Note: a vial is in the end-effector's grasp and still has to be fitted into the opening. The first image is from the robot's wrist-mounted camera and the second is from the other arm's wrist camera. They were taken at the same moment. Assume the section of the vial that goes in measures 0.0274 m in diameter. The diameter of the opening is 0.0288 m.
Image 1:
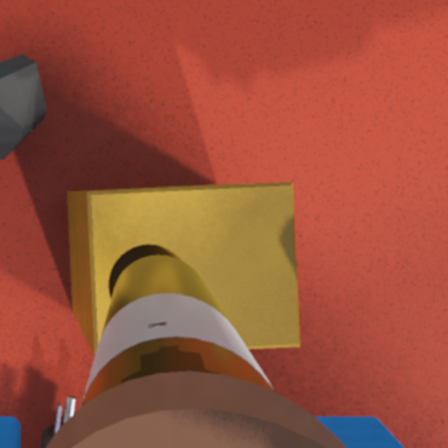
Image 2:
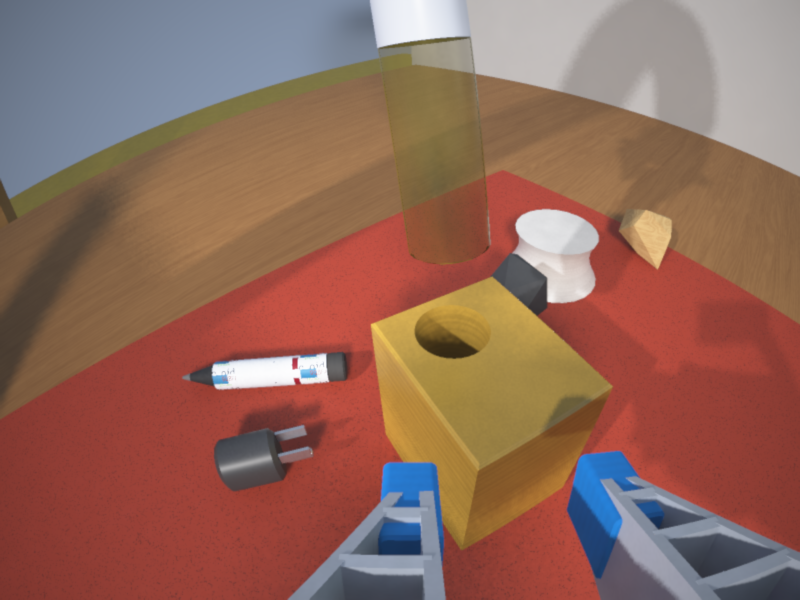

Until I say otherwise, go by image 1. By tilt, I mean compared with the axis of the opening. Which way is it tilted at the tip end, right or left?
right

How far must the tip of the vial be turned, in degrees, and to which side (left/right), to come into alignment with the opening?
12.2 degrees, left

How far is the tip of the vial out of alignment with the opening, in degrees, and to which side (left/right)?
12.2 degrees, right

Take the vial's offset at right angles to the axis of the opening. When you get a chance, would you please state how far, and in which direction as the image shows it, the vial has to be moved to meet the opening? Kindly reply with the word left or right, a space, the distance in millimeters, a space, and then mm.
right 5 mm

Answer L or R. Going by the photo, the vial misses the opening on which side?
L
